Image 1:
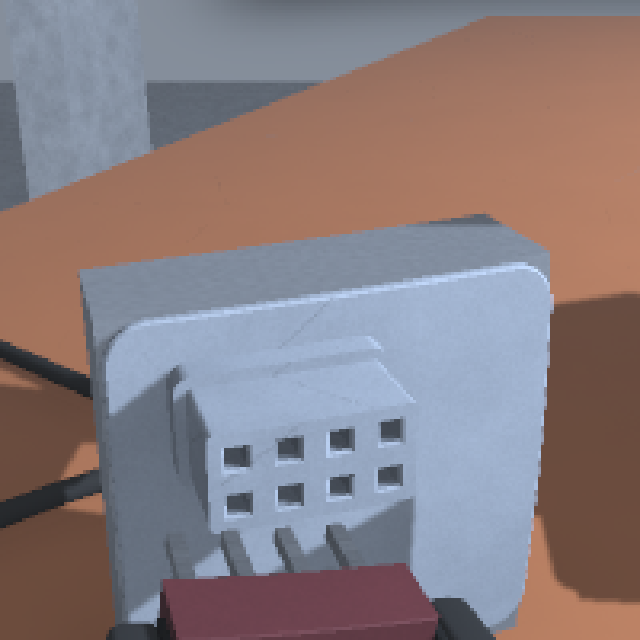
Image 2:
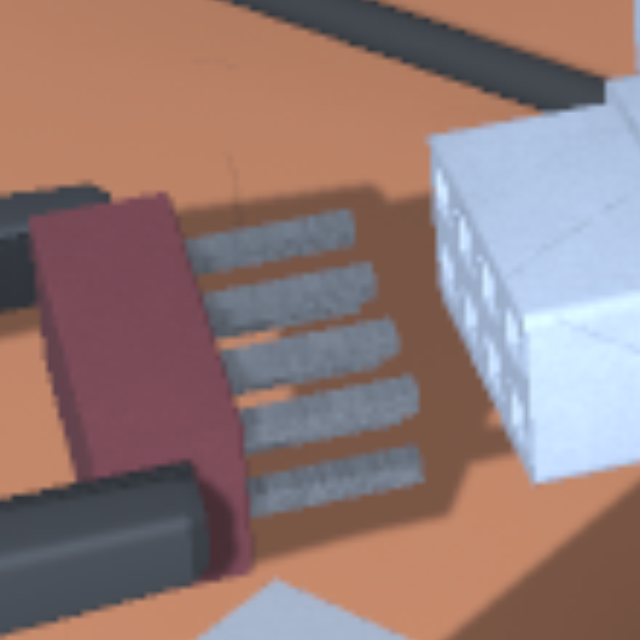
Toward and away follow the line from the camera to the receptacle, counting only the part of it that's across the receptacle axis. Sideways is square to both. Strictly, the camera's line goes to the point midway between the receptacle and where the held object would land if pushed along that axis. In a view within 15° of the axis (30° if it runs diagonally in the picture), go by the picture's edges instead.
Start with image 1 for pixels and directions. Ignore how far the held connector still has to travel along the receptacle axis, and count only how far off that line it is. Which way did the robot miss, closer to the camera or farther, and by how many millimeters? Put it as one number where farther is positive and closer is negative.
+4.6 mm
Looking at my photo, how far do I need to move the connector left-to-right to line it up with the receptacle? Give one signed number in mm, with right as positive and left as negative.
+14.1 mm
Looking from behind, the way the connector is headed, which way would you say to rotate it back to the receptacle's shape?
Counterclockwise.
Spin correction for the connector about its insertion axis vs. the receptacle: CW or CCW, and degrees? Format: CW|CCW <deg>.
CCW 8
